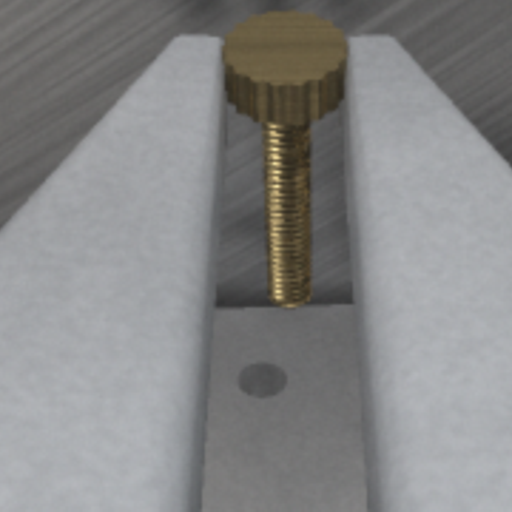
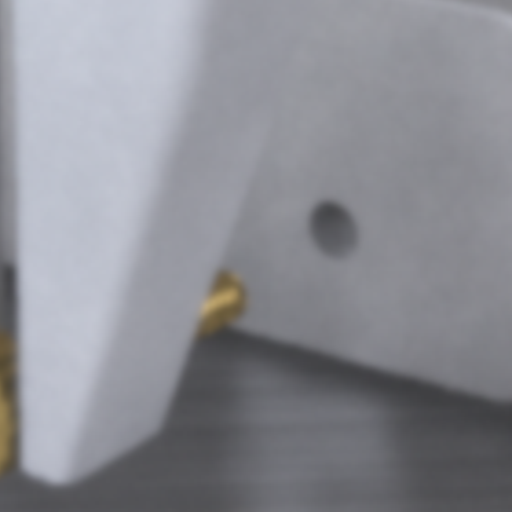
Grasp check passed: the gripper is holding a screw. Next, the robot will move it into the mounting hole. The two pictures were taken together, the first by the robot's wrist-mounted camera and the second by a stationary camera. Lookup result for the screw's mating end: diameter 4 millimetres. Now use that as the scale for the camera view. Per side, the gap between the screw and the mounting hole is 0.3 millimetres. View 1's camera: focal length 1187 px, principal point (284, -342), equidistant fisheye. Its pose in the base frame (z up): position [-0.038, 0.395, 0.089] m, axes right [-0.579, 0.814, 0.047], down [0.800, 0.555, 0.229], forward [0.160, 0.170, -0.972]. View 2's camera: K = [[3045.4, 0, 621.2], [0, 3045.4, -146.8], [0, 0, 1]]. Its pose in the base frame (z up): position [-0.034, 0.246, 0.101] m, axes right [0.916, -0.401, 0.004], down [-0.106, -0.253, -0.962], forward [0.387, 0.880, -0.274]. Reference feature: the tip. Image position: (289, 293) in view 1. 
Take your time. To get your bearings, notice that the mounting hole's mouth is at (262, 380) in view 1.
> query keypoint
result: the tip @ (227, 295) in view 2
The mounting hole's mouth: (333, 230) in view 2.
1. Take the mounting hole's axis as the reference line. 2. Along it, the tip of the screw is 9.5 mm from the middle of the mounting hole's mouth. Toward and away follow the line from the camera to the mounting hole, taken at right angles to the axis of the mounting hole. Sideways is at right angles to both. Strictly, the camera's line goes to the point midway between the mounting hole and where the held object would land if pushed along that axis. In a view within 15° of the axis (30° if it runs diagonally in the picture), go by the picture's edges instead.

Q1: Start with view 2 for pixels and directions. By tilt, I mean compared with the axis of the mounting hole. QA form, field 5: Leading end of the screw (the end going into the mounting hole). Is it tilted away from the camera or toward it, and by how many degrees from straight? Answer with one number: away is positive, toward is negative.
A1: 4°
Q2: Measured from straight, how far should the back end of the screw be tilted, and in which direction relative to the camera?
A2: 4°, away from the camera
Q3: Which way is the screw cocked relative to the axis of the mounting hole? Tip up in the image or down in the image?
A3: down
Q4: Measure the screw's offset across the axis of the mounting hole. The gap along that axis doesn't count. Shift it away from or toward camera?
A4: Toward
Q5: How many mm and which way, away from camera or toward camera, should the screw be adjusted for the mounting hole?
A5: 3 mm toward the camera.
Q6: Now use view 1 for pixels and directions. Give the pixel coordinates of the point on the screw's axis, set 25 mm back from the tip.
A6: (285, 87)
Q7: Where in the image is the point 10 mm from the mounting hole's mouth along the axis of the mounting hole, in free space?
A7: (260, 307)
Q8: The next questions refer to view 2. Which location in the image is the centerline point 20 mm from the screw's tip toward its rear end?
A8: (46, 374)
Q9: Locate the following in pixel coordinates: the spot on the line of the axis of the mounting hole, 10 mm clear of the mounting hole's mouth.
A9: (251, 277)
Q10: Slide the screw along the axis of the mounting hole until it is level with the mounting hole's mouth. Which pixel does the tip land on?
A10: (305, 250)
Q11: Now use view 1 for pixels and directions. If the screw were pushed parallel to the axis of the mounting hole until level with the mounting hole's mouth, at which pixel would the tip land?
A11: (289, 362)
